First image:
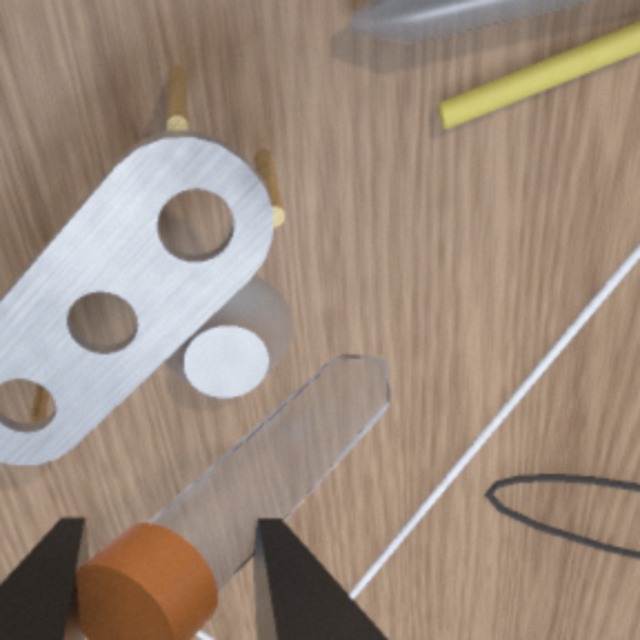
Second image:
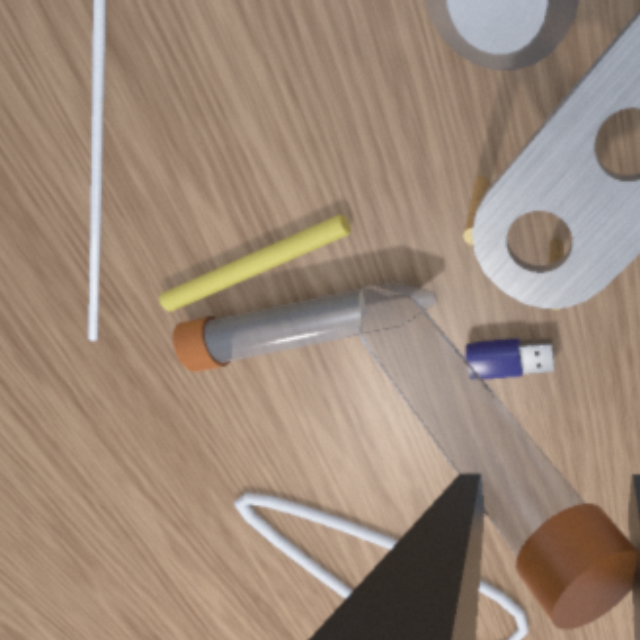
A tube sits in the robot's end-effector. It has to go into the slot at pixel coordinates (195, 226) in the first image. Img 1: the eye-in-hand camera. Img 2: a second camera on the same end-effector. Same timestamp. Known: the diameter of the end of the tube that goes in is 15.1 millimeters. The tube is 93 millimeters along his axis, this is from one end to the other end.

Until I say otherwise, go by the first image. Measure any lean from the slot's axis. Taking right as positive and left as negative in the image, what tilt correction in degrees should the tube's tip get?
-30°
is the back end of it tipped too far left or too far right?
left
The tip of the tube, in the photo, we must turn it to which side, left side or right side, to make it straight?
left
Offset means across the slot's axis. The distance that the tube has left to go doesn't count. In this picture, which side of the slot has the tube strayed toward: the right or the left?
It has strayed toward the right.
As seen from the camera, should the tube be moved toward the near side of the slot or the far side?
near
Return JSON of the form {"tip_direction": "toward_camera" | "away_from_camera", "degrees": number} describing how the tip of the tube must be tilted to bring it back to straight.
{"tip_direction": "toward_camera", "degrees": 15}
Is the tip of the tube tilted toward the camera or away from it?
away
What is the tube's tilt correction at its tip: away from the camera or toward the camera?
The tip needs 15° toward the camera.
